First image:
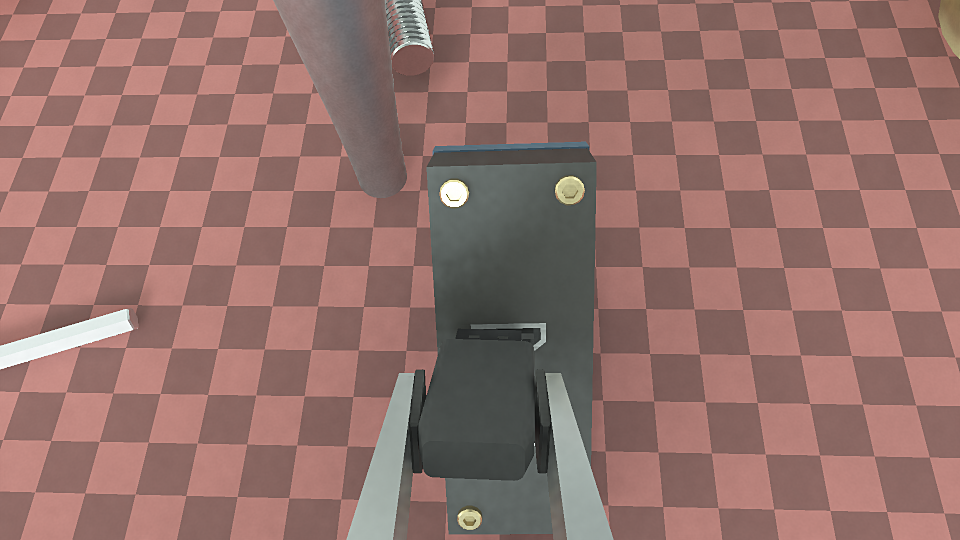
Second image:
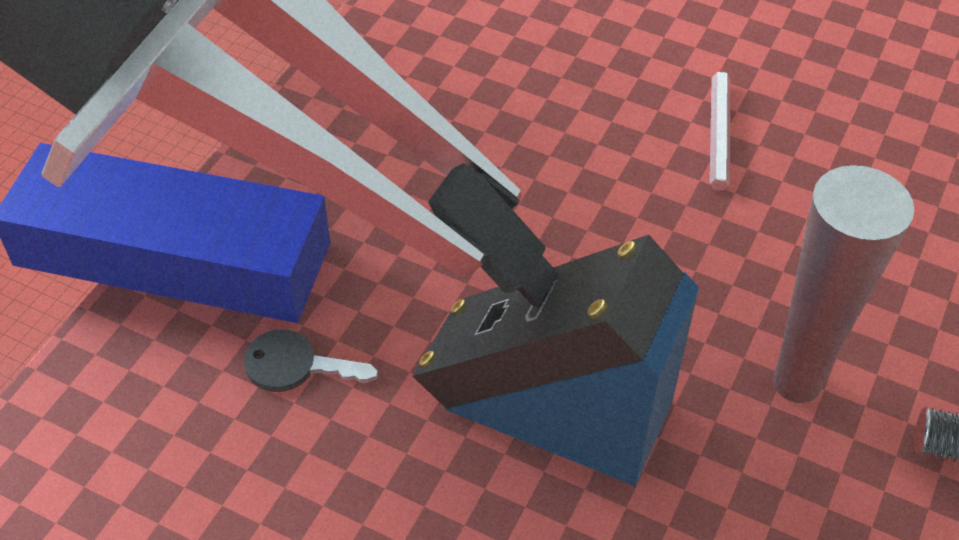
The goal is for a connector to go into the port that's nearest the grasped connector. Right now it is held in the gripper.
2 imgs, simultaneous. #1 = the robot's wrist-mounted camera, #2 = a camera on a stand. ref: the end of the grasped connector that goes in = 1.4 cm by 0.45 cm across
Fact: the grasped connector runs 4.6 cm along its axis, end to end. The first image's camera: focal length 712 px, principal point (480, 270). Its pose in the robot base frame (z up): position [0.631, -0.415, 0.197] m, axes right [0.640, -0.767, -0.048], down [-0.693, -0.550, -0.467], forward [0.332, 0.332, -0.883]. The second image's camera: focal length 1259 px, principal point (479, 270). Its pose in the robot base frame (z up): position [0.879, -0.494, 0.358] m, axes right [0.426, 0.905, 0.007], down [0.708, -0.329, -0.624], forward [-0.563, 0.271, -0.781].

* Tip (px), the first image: (489, 338)
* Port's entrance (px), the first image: (508, 338)
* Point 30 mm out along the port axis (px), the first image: (509, 407)
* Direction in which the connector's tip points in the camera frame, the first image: [0.07, -0.33, 0.94]
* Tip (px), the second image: (544, 290)
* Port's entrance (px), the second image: (539, 301)
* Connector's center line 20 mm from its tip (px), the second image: (503, 245)
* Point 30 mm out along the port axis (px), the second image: (475, 235)
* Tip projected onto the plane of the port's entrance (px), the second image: (545, 291)
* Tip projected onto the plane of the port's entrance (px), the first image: (489, 337)
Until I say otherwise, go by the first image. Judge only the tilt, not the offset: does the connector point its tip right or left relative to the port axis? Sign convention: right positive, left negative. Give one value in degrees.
2.0
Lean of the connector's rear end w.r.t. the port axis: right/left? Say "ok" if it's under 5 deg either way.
ok
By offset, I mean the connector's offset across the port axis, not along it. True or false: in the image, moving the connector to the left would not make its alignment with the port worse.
False
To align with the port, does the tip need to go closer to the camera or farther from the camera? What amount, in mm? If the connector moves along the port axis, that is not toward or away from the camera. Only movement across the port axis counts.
0.0 mm
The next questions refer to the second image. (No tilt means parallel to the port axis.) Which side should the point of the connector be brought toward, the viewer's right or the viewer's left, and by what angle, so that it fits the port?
The viewer's right, 1.5°
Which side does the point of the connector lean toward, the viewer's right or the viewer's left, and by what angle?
The viewer's left, 1.5°
